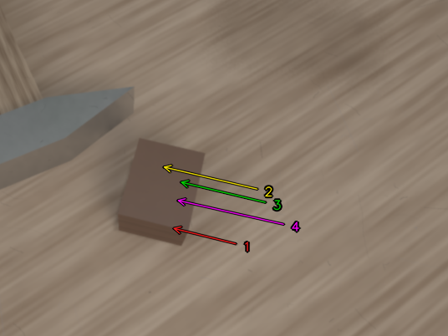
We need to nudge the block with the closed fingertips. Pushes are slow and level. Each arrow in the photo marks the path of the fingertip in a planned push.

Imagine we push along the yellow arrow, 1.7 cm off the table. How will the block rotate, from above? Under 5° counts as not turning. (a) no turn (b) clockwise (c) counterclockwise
c
